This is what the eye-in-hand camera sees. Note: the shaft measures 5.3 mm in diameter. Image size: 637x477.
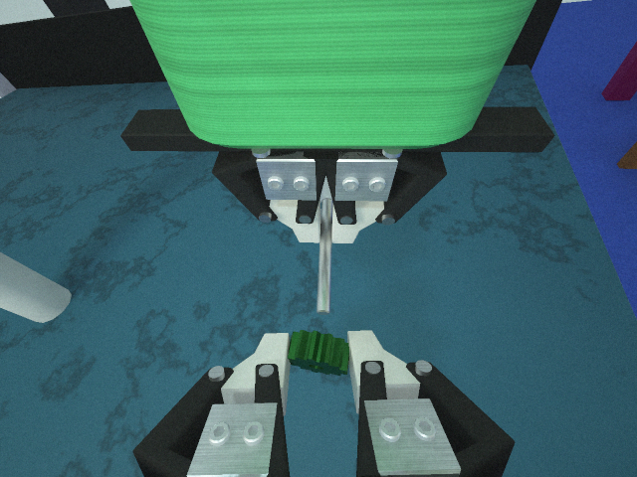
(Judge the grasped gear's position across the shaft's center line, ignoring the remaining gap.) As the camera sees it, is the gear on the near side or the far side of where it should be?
the far side
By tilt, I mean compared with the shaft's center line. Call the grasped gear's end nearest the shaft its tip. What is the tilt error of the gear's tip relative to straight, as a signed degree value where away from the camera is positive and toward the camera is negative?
+4°
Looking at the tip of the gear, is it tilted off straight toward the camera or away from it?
Away
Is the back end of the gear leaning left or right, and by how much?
Left, 8°
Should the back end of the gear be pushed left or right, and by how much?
Right, 8°
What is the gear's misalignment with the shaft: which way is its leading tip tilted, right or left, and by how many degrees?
Right, 8 degrees
